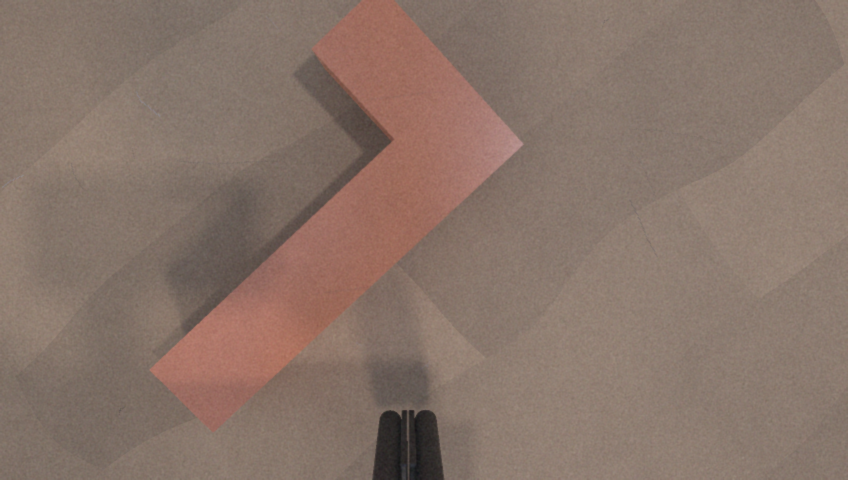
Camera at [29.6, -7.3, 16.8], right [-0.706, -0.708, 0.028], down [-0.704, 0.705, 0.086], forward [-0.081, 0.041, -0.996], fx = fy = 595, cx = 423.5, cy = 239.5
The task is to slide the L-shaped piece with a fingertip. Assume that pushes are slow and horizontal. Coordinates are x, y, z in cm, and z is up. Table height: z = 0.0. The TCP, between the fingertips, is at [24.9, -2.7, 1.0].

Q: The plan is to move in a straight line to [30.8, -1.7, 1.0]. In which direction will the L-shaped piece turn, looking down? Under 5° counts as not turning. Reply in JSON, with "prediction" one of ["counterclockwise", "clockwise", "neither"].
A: {"prediction": "clockwise"}
